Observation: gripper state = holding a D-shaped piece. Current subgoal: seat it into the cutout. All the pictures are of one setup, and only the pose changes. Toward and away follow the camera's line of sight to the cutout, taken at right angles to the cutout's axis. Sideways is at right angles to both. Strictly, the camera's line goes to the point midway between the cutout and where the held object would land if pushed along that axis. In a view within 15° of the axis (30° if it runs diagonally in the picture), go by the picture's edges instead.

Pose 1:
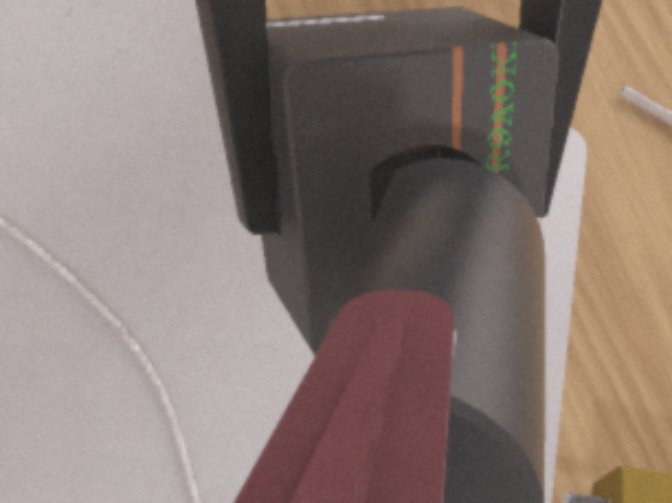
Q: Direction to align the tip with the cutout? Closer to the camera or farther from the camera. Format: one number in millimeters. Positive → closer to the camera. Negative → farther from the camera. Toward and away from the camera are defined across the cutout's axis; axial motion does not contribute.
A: -2.3
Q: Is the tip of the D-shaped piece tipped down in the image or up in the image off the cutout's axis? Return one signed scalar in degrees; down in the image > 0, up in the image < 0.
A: -21.5
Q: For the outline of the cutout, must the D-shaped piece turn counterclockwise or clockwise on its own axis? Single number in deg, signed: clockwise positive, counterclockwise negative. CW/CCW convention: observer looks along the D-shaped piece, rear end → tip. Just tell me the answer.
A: -5.1
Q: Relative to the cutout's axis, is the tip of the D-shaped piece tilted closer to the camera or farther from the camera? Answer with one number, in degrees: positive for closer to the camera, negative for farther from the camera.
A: -21.2
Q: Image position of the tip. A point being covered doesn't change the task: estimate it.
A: (446, 258)
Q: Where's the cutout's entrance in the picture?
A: (422, 241)
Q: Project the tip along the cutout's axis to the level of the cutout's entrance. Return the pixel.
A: (418, 231)

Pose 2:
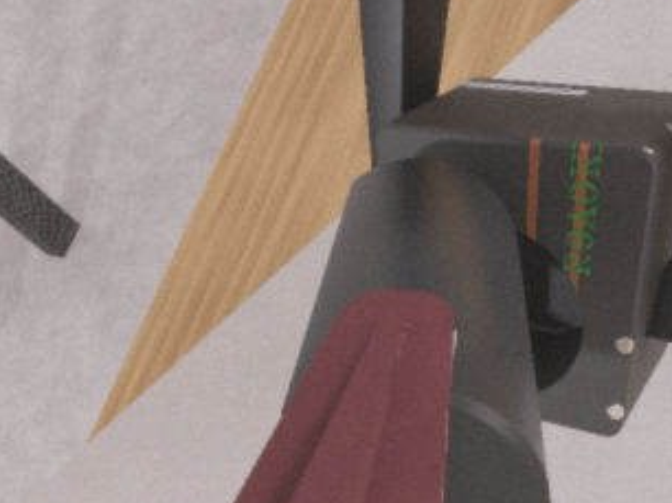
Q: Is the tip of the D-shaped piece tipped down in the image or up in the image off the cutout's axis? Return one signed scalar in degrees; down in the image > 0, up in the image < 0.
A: -19.0
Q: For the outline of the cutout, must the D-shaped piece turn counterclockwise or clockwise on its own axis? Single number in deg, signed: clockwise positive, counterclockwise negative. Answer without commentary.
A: 2.4
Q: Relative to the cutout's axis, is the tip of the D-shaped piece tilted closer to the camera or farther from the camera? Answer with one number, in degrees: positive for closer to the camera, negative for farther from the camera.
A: -17.7
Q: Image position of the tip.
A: (419, 257)
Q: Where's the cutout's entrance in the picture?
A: (495, 315)
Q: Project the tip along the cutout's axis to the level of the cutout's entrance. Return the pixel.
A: (440, 241)

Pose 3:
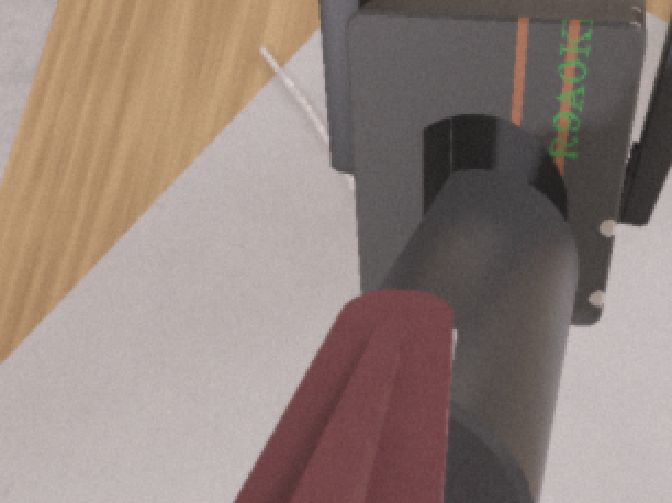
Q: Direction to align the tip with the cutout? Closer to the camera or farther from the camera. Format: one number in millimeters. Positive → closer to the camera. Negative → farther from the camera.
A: 3.2
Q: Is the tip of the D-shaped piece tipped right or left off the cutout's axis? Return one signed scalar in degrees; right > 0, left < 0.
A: 1.3
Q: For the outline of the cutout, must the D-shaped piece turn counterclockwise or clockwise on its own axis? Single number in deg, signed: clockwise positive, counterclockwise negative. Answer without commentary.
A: -16.9
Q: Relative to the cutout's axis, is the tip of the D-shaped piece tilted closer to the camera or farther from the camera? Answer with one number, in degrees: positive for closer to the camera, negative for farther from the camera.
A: -1.1
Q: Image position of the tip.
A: (479, 268)
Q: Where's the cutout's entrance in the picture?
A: (474, 213)
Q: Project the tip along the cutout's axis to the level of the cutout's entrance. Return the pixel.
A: (491, 235)
